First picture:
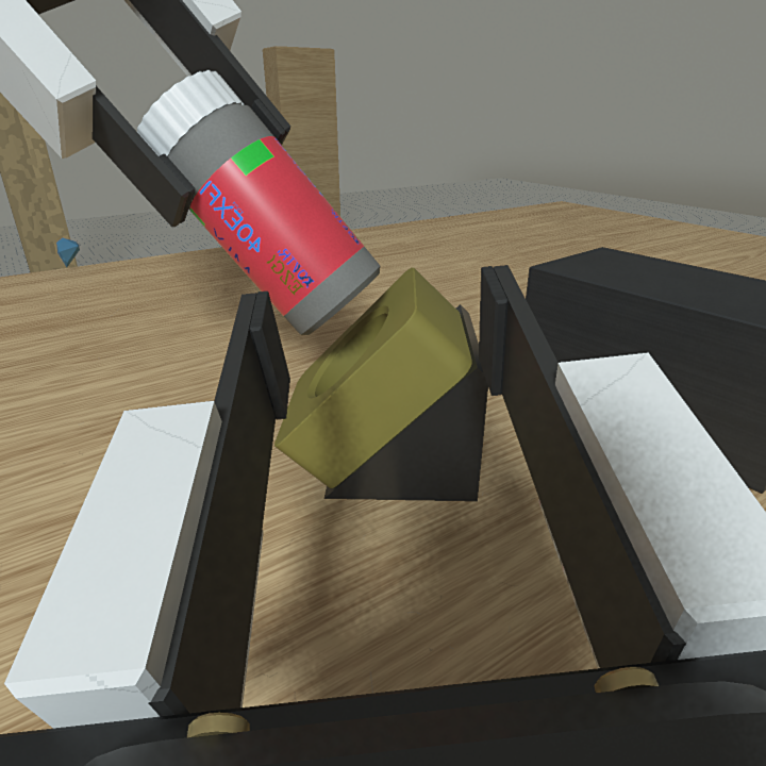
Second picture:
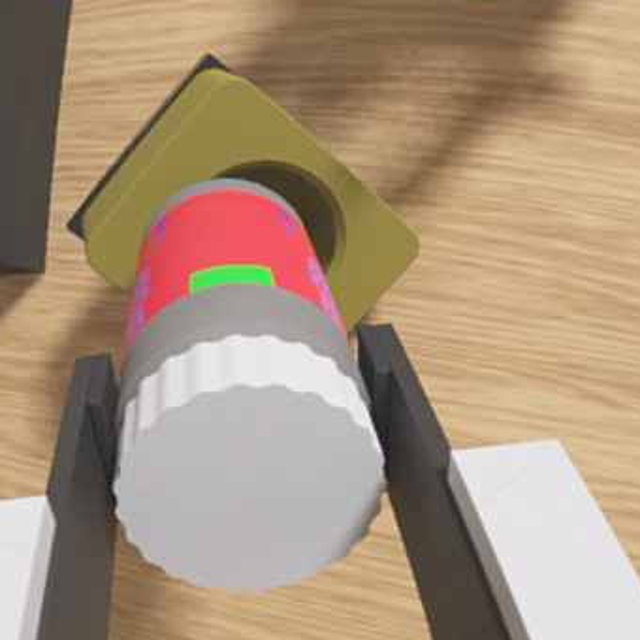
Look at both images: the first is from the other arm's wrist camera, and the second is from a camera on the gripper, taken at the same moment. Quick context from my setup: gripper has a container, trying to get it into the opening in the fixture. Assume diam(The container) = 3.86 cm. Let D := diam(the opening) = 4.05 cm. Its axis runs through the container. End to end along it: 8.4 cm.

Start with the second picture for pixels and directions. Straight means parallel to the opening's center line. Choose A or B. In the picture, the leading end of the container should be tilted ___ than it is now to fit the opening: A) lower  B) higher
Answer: A
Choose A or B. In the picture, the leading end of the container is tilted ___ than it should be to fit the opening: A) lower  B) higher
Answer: B
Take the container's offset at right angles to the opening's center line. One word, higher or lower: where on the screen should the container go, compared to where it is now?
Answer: lower
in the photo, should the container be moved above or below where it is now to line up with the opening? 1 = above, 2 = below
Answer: 2
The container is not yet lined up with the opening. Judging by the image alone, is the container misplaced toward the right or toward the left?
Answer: Toward the left
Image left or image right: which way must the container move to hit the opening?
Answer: Image right
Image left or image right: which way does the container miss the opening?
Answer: Image left
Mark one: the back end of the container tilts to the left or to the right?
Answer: left
